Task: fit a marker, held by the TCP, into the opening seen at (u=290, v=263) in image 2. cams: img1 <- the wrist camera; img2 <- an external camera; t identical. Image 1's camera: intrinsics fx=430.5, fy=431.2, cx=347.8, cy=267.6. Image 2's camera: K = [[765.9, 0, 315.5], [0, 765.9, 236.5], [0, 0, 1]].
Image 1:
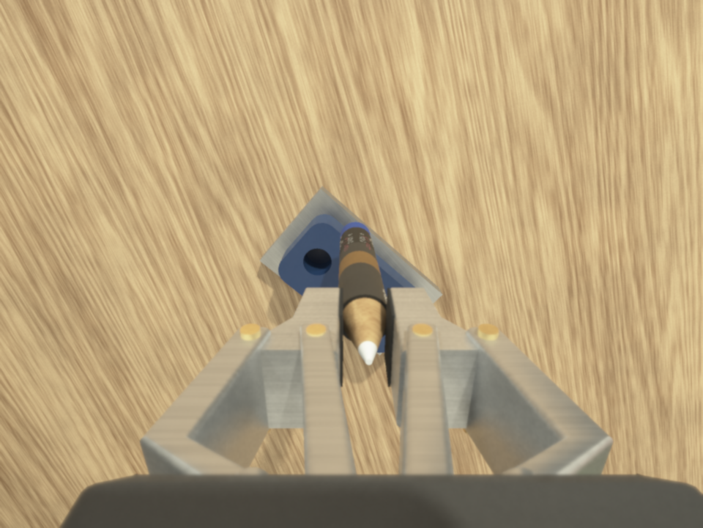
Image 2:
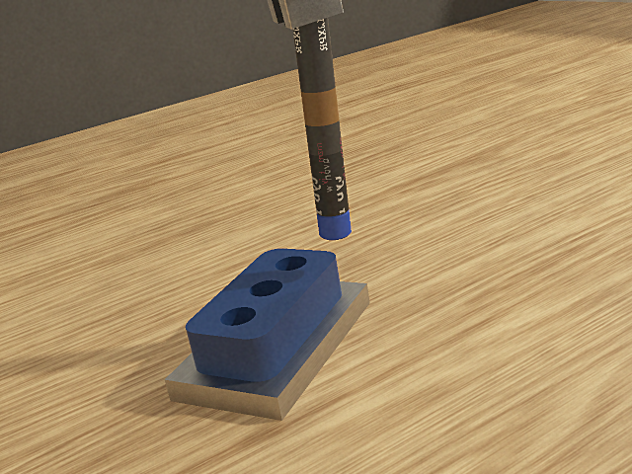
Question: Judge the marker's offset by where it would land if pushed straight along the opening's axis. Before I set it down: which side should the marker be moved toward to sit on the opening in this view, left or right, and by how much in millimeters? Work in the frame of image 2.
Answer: Left, 24.9 millimeters
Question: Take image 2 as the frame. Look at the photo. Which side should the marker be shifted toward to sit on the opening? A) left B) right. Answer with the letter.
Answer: A
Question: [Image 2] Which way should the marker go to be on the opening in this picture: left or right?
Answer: left
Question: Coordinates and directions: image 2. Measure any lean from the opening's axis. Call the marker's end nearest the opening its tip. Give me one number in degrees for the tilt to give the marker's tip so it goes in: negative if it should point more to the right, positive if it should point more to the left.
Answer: -2.1°
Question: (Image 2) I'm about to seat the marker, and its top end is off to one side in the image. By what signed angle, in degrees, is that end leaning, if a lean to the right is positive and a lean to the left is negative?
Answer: 2.1°
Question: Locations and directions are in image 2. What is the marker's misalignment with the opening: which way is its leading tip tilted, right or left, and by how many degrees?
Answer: Left, 2.1 degrees
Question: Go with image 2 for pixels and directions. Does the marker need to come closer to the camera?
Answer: No.
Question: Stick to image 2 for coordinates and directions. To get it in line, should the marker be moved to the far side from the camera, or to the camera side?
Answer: To the far side from the camera, 17.2 mm.
